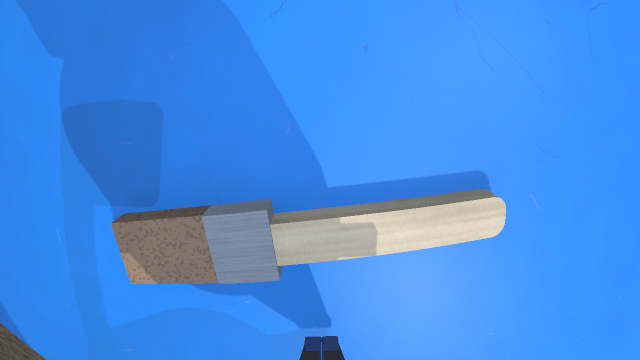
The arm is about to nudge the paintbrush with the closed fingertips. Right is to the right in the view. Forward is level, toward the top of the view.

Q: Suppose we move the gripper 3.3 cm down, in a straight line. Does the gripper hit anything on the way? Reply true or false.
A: true

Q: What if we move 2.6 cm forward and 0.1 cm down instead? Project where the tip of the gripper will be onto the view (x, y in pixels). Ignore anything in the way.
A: [321, 295]
